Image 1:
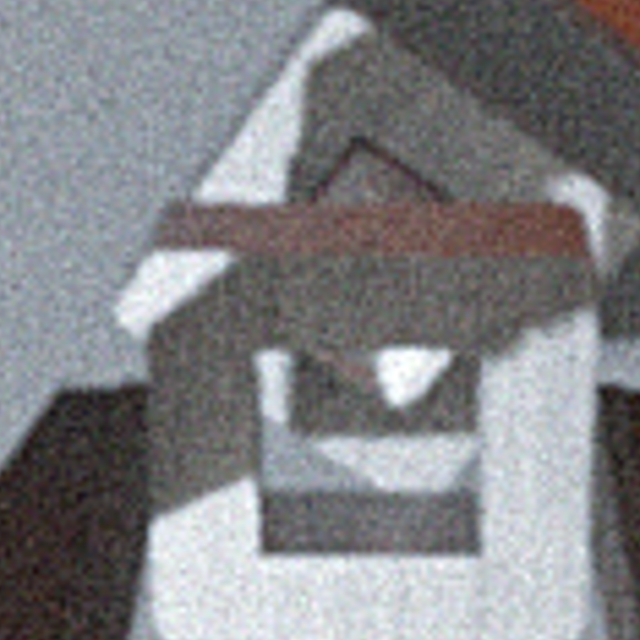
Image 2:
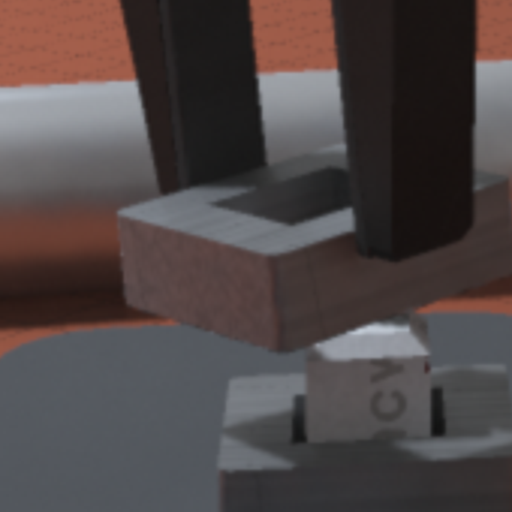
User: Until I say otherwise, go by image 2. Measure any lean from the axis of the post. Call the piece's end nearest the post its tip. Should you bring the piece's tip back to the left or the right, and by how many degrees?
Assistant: The left, 5°
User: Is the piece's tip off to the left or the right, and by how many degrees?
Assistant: The right, 5°
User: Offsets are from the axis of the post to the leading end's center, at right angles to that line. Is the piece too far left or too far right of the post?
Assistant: left
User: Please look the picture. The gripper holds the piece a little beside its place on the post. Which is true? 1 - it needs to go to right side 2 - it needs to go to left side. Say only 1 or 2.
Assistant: 1
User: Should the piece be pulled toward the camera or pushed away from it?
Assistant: pushed
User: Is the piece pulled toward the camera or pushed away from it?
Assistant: pulled
